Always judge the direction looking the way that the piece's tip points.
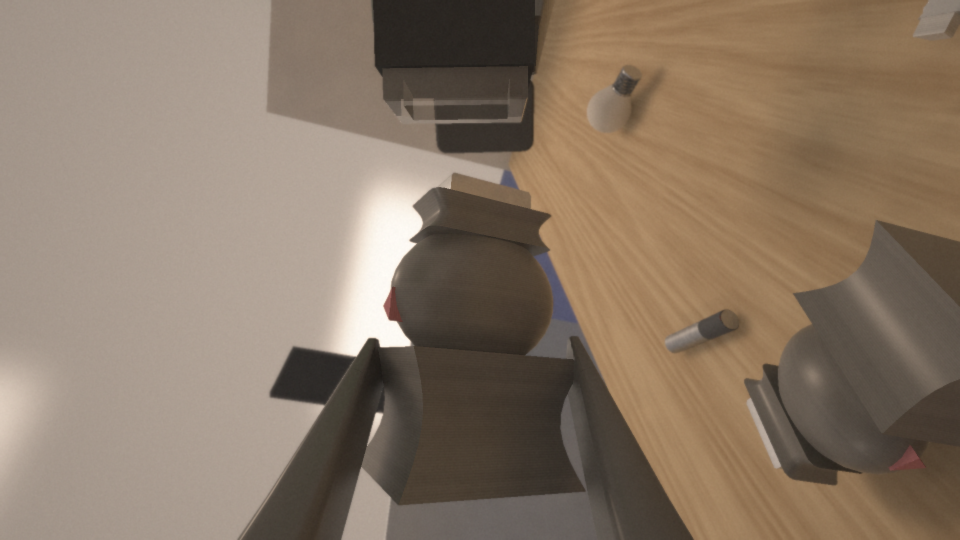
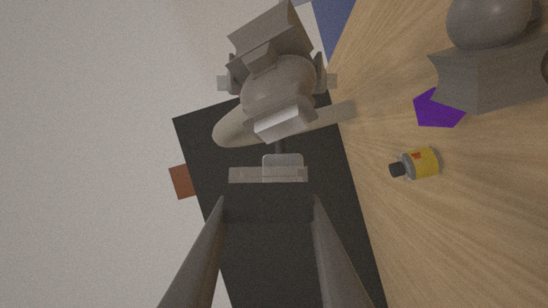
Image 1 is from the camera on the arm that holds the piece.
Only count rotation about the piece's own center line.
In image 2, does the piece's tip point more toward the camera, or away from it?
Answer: Toward
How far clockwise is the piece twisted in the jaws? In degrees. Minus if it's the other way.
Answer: 28
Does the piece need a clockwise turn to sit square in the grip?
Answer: No
